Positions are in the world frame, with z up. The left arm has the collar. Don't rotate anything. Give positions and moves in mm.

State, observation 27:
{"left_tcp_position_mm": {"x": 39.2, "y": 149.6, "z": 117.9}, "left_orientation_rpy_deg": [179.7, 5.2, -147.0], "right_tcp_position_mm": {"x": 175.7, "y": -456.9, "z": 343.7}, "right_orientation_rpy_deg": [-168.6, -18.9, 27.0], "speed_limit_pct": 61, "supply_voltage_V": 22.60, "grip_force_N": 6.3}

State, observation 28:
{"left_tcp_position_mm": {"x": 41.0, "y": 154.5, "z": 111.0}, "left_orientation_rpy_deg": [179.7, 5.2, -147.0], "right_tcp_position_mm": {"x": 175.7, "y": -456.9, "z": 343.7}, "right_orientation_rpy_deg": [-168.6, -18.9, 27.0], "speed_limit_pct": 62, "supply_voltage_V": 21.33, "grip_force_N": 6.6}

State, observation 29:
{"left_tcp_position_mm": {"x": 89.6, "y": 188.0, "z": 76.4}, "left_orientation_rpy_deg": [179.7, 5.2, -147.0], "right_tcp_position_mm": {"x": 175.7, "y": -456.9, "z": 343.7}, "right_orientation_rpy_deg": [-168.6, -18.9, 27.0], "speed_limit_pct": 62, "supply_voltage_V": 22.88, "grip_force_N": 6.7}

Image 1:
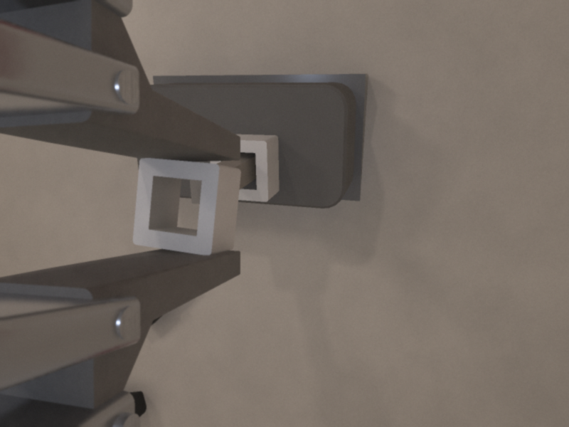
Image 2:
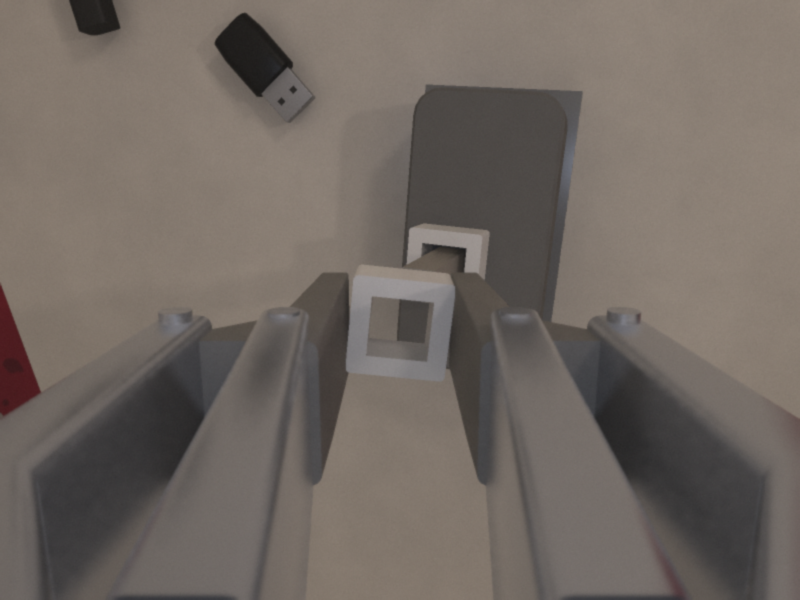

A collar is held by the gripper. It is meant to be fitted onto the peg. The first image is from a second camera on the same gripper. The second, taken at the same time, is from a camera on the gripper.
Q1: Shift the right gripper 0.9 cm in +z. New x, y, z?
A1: {"x": 175.7, "y": -456.9, "z": 352.7}
